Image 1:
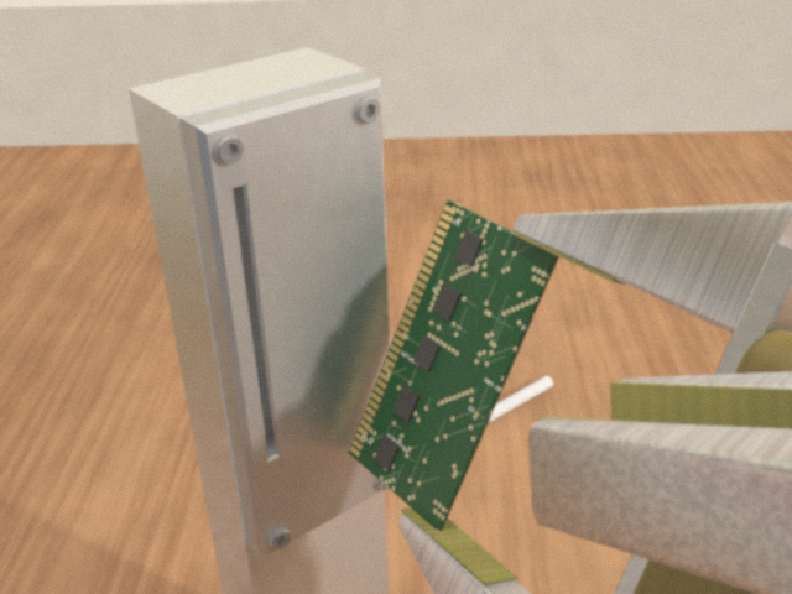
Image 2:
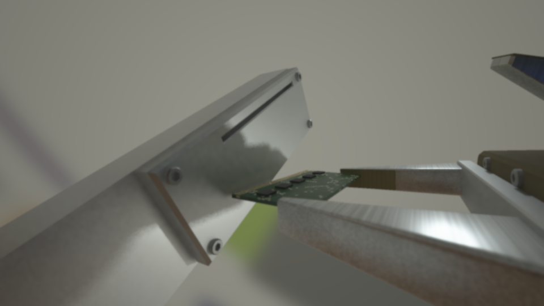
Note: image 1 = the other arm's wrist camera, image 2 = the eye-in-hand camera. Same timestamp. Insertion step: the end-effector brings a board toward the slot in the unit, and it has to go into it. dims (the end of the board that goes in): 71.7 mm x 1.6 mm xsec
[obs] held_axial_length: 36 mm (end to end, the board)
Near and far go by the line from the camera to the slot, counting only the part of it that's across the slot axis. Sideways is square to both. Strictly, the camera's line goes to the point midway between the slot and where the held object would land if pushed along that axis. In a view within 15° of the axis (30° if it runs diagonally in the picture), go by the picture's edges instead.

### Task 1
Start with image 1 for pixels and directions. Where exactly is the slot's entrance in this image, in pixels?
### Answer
[258, 335]

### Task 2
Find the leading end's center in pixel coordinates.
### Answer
[397, 330]

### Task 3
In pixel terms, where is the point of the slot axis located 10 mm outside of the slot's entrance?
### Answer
[281, 354]

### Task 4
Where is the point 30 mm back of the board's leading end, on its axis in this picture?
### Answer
[479, 386]

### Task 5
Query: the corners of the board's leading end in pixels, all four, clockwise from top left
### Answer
[444, 204], [448, 205], [354, 447], [349, 447]

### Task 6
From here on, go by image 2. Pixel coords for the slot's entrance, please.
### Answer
[265, 105]

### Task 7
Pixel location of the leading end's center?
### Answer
[277, 180]

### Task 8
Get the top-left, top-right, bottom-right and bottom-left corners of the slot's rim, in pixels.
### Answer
[223, 136], [291, 82], [292, 86], [225, 141]

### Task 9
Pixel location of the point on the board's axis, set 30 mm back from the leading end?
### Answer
[330, 187]

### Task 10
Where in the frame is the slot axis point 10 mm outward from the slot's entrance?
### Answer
[281, 103]

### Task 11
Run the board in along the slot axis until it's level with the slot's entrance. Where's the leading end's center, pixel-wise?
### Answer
[274, 180]

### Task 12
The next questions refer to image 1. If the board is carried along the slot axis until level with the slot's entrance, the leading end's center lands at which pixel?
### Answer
[392, 327]

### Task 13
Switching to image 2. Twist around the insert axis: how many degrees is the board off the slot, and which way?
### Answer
28°, clockwise

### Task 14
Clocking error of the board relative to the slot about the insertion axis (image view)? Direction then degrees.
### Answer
CW 28 deg

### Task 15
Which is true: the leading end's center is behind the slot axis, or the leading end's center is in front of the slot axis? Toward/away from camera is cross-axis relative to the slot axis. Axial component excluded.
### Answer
behind

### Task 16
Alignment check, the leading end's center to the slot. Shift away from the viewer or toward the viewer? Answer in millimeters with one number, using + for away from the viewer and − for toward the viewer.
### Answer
-7

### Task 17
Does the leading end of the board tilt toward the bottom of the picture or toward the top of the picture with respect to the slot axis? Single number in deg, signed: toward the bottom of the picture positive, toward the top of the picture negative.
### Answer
-2

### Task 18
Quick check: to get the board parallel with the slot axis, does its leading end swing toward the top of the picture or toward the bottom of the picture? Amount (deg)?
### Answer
down, 2°

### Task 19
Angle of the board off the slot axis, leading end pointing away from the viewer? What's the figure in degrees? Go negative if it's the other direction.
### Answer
1

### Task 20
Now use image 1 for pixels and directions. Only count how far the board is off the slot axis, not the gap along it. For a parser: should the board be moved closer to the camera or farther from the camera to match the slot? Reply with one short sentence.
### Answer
It should be moved closer to the camera.
